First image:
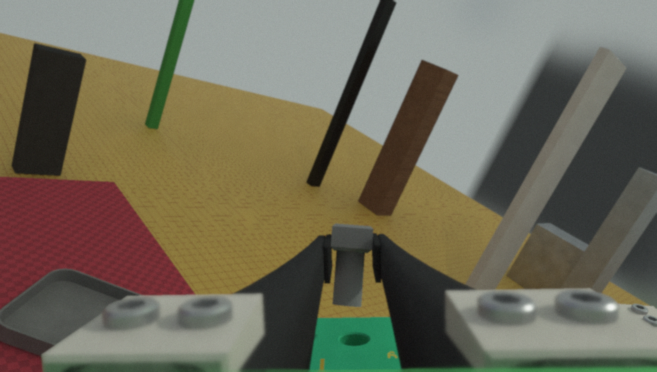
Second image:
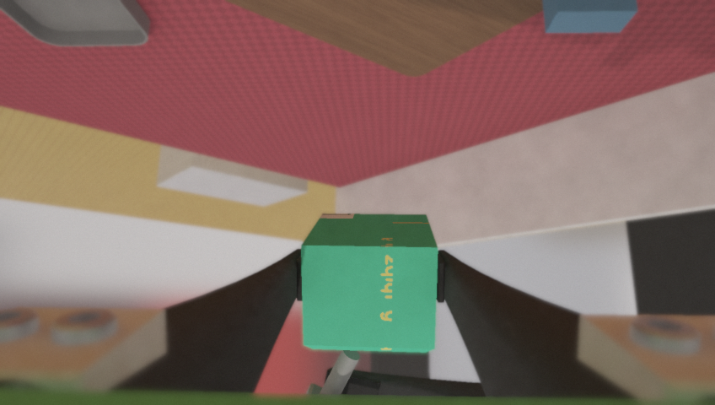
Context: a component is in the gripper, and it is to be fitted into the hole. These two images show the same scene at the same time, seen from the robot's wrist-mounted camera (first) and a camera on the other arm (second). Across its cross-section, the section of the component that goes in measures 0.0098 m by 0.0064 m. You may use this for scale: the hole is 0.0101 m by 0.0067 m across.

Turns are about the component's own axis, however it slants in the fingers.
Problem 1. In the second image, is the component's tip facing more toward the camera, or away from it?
toward
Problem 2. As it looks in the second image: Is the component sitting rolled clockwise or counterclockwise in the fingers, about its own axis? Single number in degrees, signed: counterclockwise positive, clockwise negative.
-1
